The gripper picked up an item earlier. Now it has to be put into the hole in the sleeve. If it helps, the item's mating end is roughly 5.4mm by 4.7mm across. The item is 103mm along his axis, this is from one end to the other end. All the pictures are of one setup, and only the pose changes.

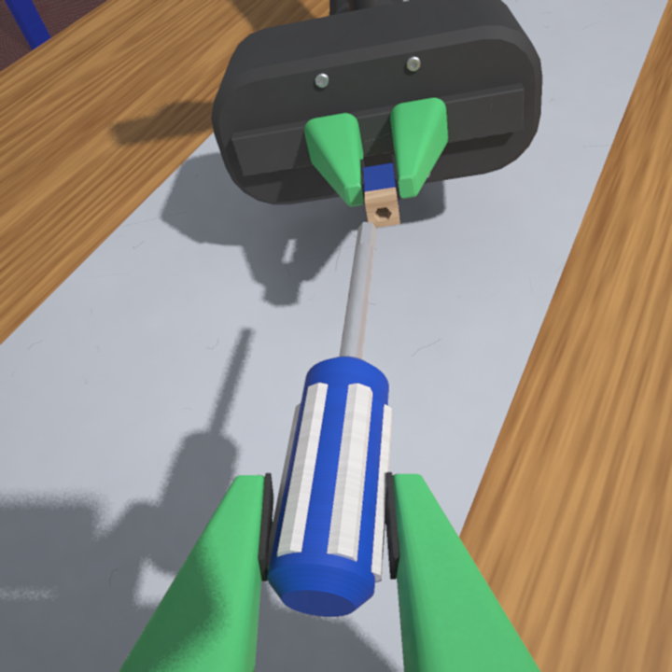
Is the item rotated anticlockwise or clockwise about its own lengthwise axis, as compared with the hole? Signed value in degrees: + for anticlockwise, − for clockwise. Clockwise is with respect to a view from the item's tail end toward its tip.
-11
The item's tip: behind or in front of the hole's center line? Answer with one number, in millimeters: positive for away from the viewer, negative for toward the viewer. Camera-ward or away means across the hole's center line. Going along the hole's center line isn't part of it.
-9.4
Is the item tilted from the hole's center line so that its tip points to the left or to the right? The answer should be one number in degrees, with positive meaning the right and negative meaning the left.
6
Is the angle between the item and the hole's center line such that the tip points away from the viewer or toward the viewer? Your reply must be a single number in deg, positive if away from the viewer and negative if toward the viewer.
-4
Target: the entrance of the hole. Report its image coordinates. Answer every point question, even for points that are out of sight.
(382,214)

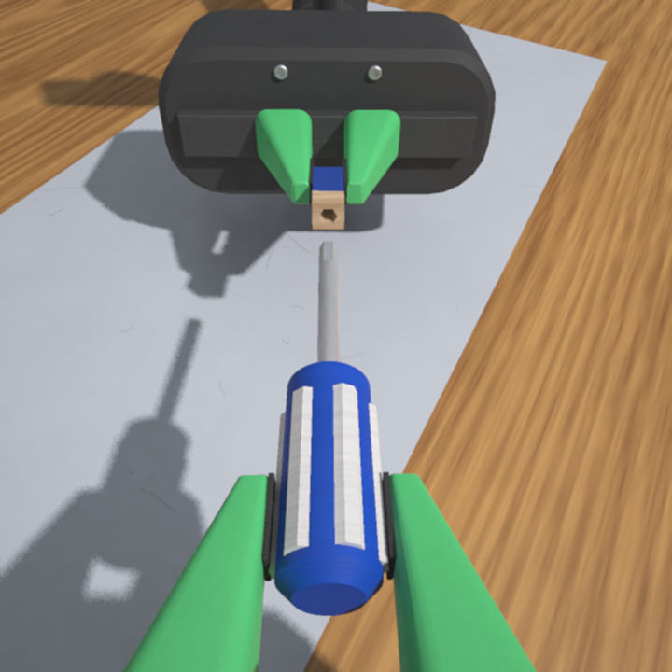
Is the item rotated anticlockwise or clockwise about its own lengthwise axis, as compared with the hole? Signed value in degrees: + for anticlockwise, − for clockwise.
0
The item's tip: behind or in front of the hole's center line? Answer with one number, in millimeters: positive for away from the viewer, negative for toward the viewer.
0.0
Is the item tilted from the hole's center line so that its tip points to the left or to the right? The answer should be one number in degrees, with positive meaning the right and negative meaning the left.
0
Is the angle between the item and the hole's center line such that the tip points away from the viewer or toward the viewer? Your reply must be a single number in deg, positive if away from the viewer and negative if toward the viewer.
0
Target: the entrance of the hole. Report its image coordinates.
(328,216)

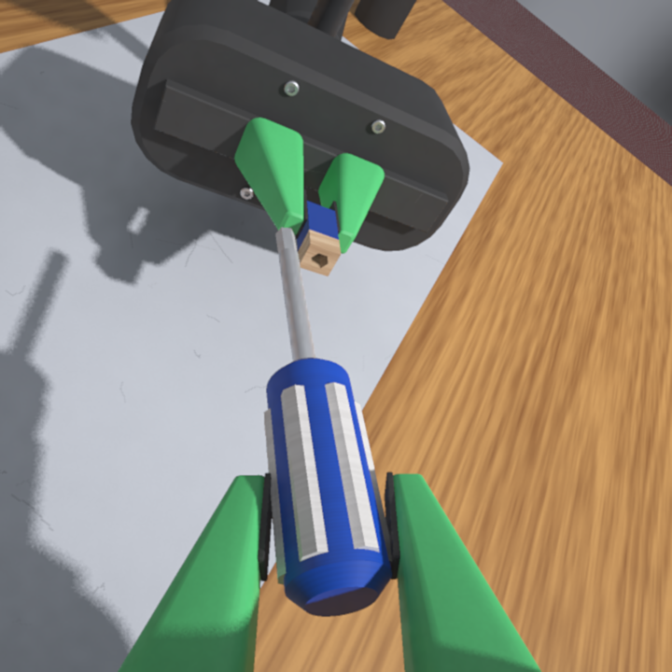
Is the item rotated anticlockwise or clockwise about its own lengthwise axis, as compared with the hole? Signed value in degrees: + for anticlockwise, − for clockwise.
14
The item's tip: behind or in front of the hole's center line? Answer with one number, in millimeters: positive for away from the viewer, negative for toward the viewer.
-12.4
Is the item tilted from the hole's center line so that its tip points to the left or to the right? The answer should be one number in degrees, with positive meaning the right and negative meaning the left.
-4
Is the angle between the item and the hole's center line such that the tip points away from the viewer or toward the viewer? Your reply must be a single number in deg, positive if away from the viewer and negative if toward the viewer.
-2
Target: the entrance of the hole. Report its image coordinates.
(319,260)

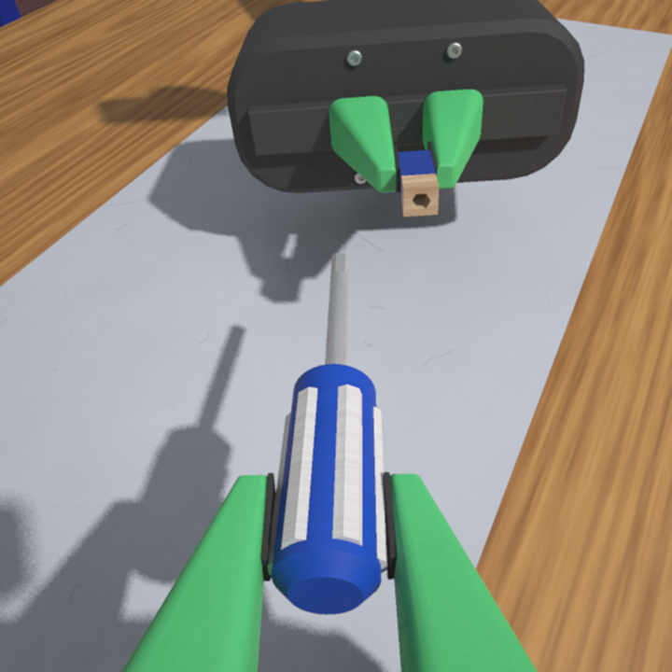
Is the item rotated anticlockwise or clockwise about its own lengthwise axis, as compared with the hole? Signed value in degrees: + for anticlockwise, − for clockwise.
-5
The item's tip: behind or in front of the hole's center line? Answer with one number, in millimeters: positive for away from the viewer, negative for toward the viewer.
12.2
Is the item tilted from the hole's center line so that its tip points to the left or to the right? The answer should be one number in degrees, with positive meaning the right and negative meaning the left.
1
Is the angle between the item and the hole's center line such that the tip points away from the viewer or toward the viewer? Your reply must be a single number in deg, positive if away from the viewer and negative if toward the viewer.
2
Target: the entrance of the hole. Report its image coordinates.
(420,201)

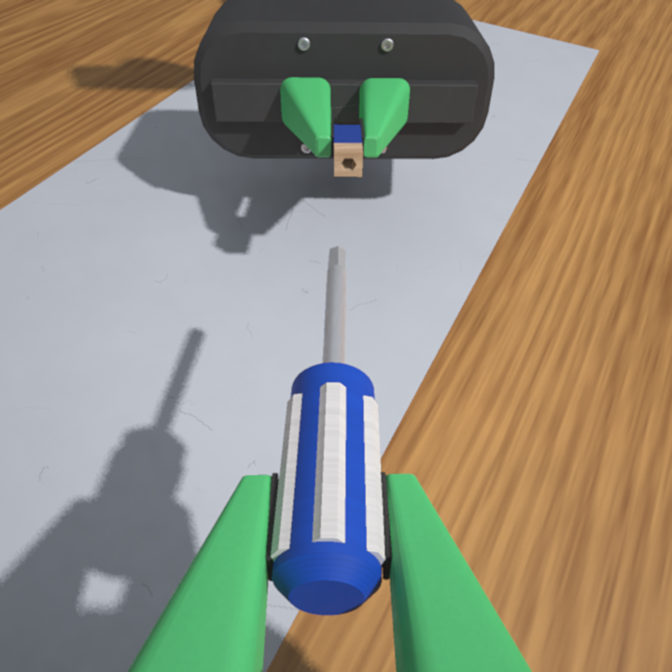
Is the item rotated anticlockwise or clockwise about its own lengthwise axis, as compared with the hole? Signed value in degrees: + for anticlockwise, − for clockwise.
21
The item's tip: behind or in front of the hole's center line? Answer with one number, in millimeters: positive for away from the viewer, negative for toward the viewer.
1.8
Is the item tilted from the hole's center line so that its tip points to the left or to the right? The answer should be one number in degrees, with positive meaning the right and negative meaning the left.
2
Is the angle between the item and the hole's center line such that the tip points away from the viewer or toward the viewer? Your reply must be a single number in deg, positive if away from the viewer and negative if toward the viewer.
1
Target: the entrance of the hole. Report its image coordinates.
(348,164)

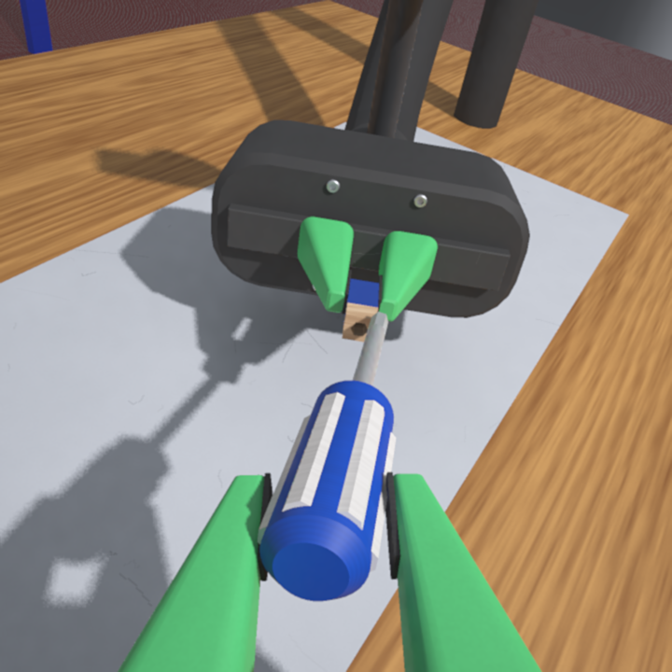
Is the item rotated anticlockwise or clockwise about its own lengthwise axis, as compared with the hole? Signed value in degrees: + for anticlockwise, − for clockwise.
-6
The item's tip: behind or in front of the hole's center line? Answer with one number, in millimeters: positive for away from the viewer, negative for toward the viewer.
-5.4
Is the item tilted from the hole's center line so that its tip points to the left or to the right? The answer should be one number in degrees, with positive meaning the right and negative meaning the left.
6
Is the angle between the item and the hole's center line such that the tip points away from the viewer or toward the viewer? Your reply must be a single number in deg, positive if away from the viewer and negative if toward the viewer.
9
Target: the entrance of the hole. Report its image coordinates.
(359,329)
